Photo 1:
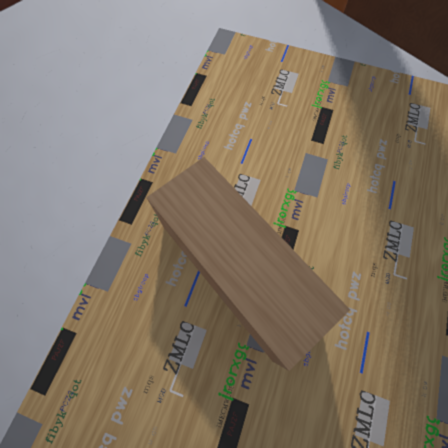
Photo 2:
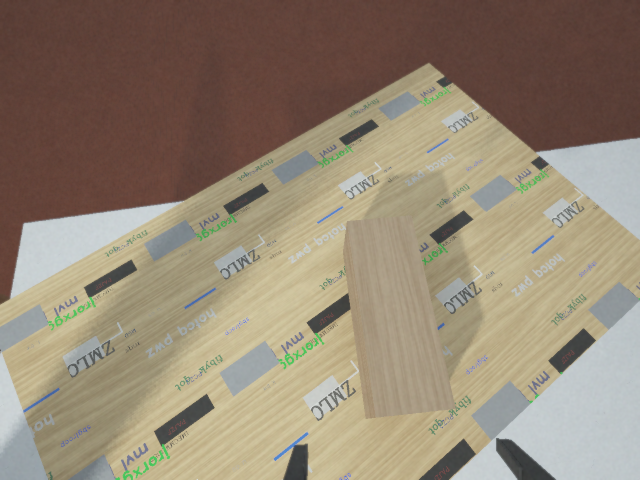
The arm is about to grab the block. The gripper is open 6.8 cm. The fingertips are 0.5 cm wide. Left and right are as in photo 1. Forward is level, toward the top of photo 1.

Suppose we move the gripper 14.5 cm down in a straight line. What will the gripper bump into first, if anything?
Nothing
